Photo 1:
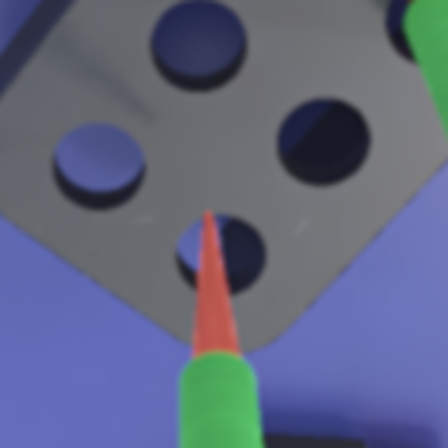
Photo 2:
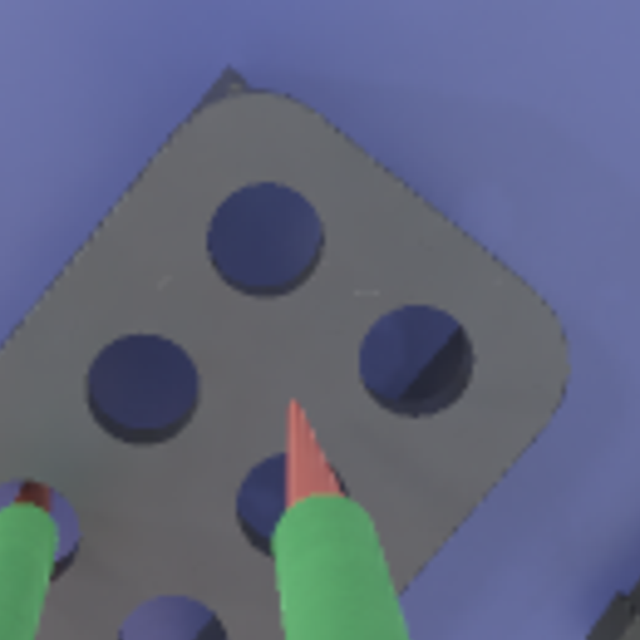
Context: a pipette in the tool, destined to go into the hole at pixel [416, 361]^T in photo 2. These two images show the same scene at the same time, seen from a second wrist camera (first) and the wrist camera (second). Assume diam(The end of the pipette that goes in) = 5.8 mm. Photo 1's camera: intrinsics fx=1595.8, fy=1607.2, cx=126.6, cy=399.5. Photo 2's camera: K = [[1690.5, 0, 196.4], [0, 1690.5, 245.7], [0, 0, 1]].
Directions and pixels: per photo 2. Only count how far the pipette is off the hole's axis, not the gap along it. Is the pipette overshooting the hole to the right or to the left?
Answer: left

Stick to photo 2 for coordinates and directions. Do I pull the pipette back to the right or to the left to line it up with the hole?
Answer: right

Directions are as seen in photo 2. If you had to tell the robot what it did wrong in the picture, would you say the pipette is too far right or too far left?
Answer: I'd say it's too far left.
